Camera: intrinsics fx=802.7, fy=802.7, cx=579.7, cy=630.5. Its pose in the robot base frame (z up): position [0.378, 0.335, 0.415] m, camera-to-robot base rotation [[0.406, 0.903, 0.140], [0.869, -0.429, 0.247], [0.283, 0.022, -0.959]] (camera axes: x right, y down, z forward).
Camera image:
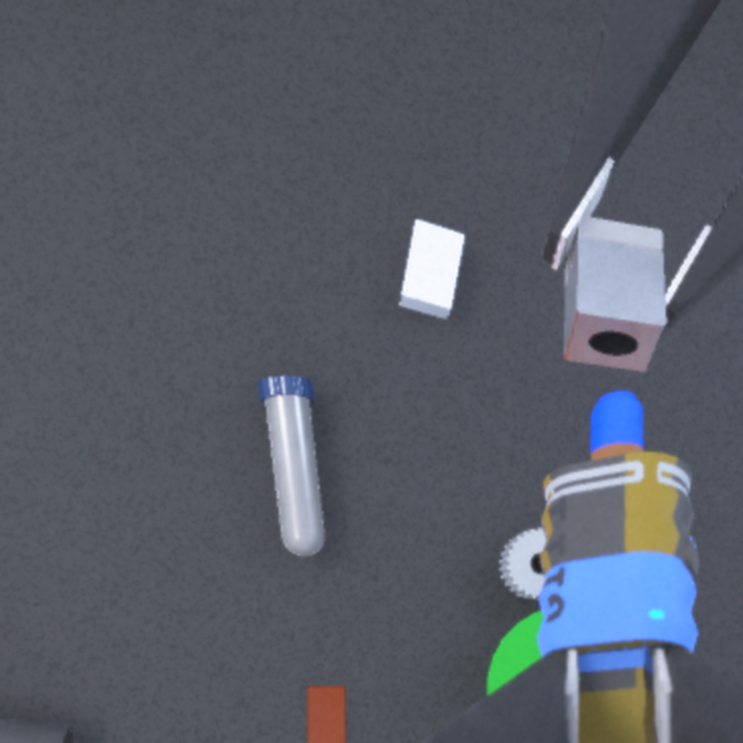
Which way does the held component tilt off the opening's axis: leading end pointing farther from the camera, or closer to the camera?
closer
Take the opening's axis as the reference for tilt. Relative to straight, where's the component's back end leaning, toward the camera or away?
It's leaning away from the camera.
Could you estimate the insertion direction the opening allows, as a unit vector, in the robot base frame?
[-0.78, 0.49, -0.39]
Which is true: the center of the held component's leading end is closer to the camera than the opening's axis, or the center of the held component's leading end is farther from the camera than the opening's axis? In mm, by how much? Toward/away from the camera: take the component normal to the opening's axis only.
1.5 mm closer
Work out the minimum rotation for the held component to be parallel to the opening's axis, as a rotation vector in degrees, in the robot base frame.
[-2, -3, 0]
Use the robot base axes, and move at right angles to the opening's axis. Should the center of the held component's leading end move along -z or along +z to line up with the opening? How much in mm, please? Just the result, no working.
1.4 mm -z
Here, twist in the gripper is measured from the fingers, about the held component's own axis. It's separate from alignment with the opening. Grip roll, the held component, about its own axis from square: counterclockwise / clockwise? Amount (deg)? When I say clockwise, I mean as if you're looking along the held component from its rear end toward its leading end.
20° counterclockwise
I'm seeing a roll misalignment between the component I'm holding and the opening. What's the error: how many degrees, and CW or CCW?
33° CCW
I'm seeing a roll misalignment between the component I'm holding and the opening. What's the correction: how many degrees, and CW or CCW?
33° CW
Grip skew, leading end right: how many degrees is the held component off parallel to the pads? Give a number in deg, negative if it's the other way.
2
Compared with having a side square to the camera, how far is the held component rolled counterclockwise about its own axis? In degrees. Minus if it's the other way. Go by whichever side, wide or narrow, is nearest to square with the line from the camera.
19
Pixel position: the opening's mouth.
[613, 343]
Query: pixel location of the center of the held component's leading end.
[616, 399]
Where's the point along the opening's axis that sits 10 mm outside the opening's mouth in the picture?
[614, 387]
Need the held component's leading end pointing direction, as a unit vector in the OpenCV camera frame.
[0.02, -0.94, 0.33]
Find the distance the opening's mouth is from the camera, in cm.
15.8 cm
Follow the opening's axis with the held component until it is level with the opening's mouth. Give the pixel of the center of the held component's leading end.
[615, 337]
